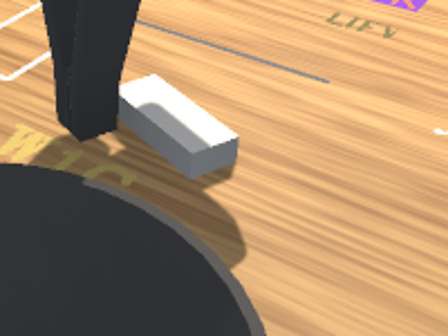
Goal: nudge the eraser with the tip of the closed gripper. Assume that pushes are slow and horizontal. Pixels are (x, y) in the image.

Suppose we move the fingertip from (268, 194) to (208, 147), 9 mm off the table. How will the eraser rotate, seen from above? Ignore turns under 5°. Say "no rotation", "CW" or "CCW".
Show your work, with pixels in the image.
In the image, it goes mostly left.
The center of mass is at (171, 123).
The push's line passes through the center of mass.
Pushing left, through the center of mass, slides it with almost no turn.
Answer: no rotation
